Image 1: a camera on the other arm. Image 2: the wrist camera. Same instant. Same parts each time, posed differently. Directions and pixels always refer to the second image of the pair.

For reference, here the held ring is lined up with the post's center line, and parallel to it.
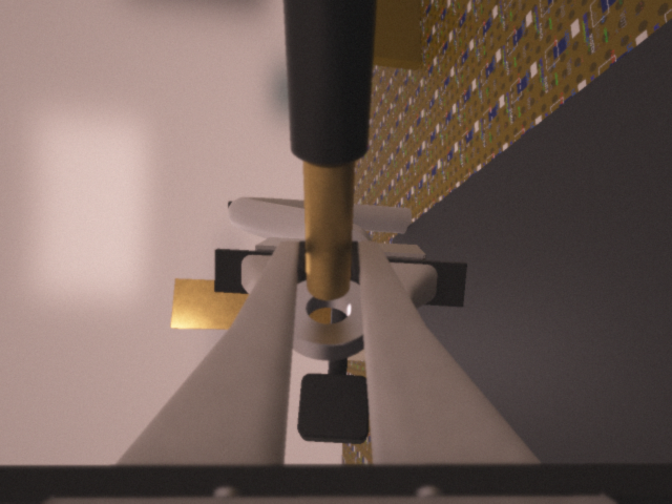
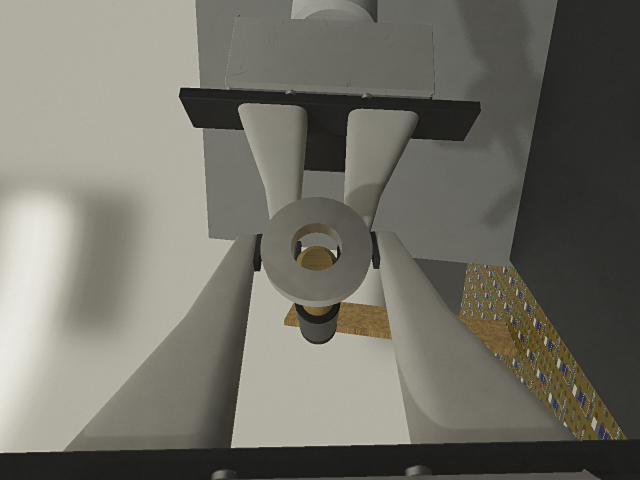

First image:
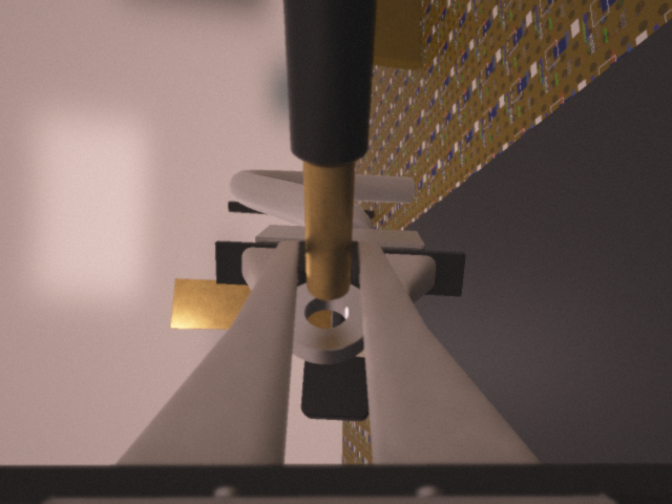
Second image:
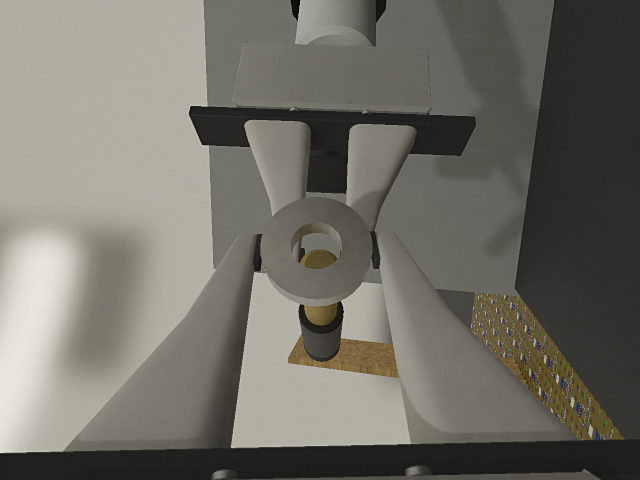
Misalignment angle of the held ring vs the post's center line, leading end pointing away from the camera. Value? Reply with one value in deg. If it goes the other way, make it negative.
+3

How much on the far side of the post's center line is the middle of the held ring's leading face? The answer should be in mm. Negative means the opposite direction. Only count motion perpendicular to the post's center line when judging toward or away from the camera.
-2

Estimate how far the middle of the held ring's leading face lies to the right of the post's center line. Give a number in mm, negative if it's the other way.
-1
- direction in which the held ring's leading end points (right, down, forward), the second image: [0.01, 0.43, 0.90]
